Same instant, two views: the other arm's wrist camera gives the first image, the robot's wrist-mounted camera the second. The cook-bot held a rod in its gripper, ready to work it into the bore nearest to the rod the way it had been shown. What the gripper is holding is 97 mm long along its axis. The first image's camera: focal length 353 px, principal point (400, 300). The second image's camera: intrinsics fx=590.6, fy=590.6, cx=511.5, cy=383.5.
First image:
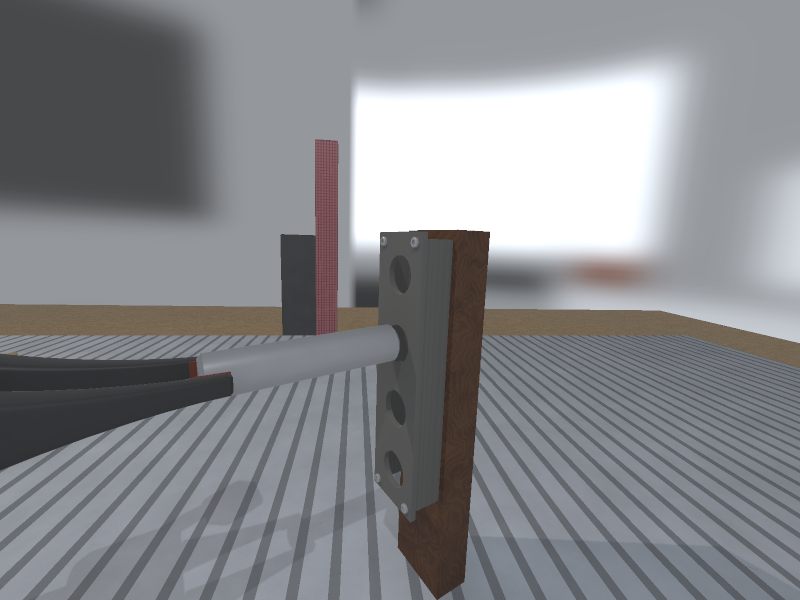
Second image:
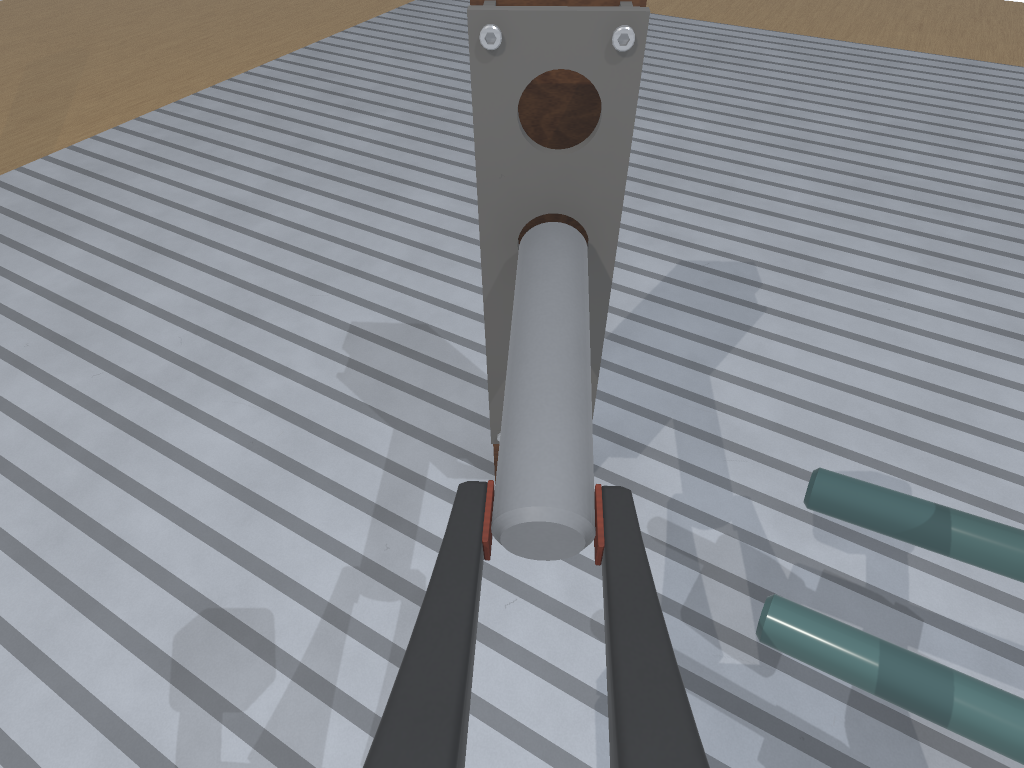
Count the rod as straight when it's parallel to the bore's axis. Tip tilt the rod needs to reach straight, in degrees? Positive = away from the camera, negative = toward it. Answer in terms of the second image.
+2°

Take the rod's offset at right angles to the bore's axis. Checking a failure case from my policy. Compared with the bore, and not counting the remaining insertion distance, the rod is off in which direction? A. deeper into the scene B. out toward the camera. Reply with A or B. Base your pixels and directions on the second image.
B

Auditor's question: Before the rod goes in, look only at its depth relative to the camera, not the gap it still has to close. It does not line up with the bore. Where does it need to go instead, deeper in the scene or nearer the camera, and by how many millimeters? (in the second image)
Deeper in the scene, 1.5 mm
